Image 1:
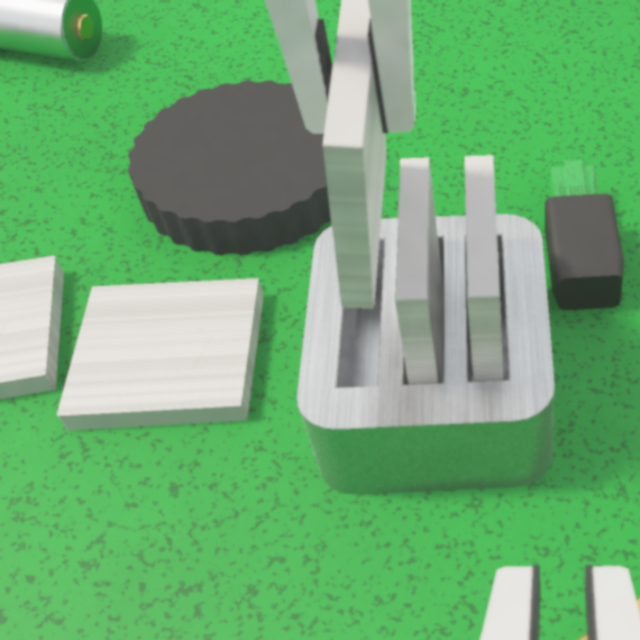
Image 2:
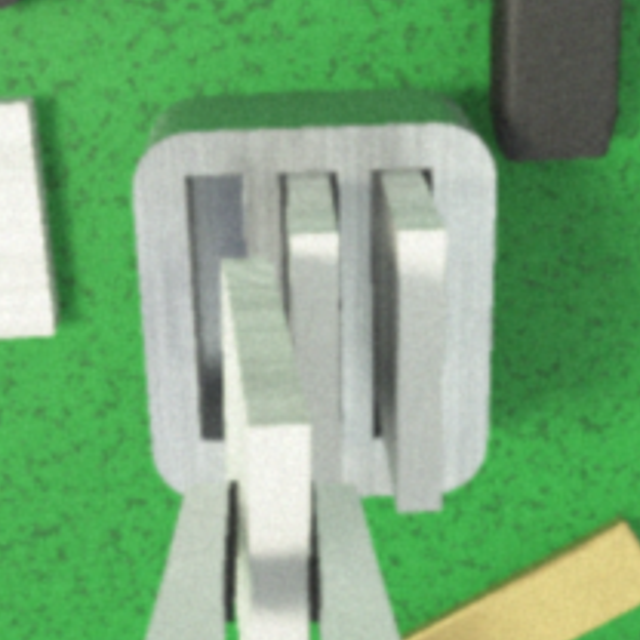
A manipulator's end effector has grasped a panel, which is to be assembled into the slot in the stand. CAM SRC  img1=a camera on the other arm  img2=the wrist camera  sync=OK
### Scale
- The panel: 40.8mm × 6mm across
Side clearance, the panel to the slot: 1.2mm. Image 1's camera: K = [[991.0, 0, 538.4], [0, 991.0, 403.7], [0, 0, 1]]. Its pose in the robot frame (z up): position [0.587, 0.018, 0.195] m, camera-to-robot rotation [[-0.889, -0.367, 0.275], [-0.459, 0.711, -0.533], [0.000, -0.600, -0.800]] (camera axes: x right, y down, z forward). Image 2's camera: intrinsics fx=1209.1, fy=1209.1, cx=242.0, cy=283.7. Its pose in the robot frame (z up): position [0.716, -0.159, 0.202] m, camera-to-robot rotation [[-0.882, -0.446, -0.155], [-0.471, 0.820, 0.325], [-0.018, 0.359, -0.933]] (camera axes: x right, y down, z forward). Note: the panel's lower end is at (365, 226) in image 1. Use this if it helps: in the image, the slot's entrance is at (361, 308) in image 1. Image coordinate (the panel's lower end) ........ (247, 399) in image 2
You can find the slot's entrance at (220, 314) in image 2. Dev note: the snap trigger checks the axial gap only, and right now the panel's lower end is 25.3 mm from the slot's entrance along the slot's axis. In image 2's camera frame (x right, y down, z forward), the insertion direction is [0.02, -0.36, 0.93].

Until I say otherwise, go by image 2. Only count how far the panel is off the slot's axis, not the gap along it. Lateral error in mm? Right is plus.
4.5 mm

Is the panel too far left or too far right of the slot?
right

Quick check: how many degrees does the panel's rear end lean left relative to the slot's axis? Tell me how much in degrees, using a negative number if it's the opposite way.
-6

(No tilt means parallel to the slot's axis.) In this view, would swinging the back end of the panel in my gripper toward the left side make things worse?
No
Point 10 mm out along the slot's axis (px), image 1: (354, 276)
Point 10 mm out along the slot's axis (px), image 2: (218, 341)

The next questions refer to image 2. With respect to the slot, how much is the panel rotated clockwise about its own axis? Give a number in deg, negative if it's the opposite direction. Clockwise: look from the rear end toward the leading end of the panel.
1

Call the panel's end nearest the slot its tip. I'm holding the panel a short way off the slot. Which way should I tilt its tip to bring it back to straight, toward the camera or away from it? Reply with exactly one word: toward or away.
away
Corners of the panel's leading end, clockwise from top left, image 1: (357, 153), (386, 154), (373, 309), (341, 307)
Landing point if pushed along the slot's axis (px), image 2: (250, 324)
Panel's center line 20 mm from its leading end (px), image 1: (359, 150)
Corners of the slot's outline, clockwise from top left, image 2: (184, 177), (242, 175), (253, 440), (200, 442)
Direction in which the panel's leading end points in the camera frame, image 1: [-0.10, 0.54, 0.84]

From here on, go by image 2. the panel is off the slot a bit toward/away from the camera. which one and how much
away, 1.2 mm
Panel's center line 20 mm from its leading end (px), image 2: (261, 486)
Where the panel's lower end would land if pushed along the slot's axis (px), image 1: (381, 313)

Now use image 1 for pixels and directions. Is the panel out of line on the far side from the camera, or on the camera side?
On the camera side, 2.4 mm.

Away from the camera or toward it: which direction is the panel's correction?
Away from the camera.
